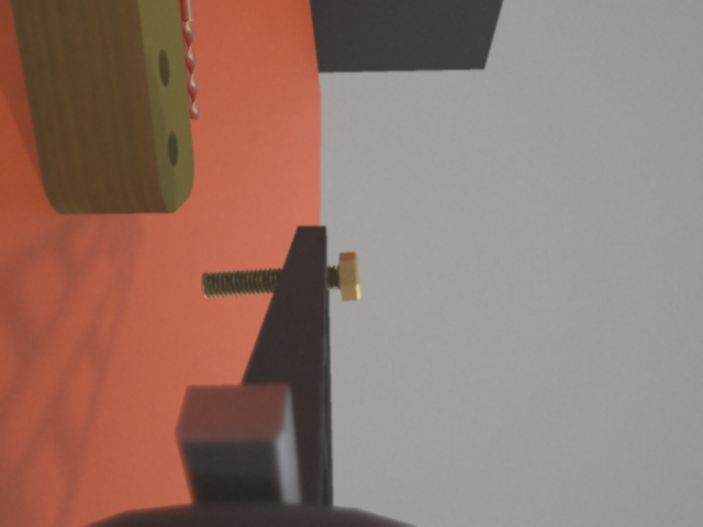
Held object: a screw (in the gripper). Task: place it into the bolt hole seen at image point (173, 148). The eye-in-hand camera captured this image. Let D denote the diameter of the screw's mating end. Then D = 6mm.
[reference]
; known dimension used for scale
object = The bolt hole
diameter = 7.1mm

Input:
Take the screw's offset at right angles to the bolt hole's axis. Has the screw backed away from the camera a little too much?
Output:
Yes

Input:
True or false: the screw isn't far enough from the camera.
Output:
False

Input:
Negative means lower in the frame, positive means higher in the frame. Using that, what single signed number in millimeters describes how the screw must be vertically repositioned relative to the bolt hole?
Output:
+28.8 mm

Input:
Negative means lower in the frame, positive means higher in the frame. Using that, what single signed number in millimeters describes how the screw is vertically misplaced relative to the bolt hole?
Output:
-28.8 mm

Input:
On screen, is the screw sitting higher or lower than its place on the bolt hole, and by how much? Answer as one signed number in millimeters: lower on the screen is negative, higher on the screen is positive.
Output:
-28.8 mm

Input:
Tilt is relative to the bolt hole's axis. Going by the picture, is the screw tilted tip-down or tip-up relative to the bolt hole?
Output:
tip-down

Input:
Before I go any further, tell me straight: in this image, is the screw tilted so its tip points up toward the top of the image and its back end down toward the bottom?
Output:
No

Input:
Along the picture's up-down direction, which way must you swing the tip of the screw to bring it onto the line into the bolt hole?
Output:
Upward
